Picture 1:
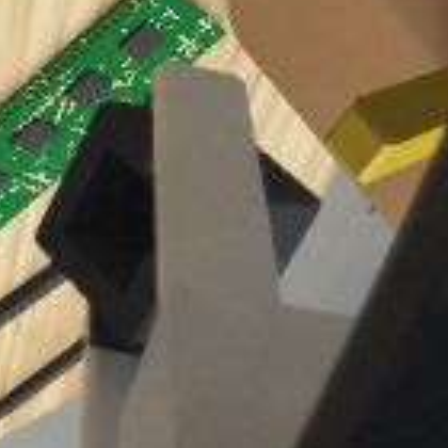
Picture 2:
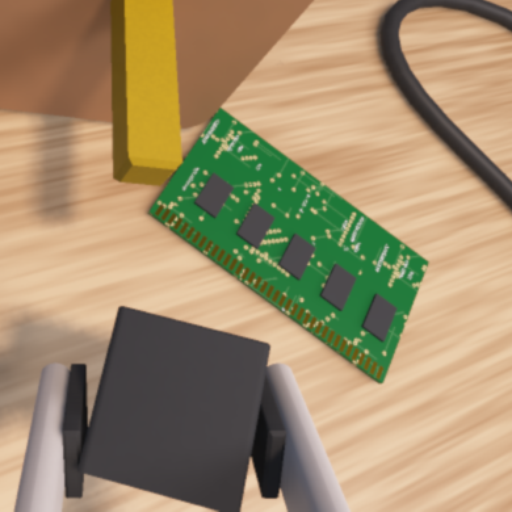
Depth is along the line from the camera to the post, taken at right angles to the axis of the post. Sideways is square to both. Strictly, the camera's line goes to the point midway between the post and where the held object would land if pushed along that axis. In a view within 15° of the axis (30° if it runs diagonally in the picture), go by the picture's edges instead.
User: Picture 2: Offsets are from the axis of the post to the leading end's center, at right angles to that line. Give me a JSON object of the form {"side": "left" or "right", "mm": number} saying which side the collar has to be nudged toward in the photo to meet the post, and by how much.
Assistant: {"side": "left", "mm": 5}

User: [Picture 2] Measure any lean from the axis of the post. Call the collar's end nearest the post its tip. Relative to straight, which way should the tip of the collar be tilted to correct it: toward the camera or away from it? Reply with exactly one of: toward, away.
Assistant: away

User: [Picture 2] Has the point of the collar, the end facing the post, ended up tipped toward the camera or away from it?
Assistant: Toward the camera

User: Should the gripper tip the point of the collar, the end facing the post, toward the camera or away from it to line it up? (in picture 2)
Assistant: Away from it

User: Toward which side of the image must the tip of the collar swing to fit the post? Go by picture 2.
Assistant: Left

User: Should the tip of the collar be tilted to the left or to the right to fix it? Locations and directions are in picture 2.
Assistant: The tip should be tilted to the left.
